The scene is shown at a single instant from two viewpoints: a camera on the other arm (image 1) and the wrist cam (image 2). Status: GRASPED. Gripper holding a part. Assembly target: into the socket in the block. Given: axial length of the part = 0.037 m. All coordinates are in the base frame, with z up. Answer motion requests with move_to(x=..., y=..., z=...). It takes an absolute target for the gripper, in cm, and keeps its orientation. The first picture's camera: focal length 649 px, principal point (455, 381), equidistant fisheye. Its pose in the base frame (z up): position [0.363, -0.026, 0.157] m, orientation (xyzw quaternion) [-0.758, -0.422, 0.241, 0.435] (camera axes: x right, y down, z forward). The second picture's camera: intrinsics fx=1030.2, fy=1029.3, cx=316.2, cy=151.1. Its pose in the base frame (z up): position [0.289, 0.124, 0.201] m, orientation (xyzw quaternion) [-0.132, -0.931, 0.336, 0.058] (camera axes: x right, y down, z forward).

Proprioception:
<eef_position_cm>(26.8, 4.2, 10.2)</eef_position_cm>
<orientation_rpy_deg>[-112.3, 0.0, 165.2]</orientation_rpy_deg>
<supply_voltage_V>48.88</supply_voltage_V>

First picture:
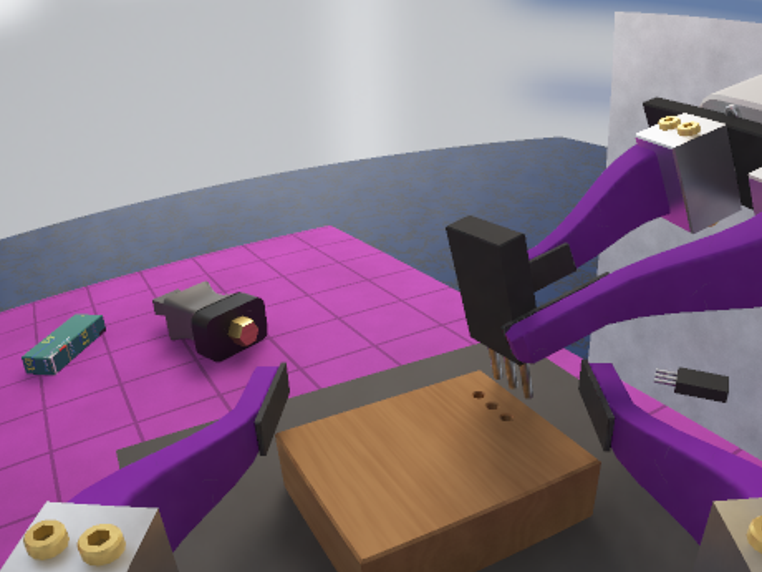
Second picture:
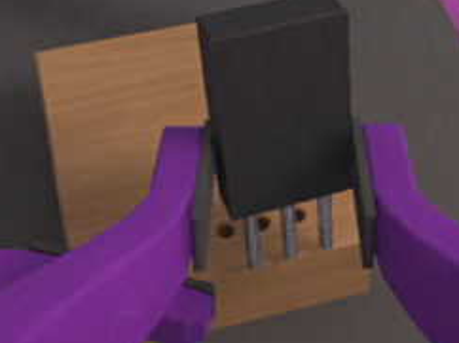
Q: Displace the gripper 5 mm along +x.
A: move_to(x=27.3, y=4.2, z=10.2)
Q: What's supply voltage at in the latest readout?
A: 48.88 V
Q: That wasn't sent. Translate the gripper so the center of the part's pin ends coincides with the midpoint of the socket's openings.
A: move_to(x=27.0, y=3.5, z=10.1)
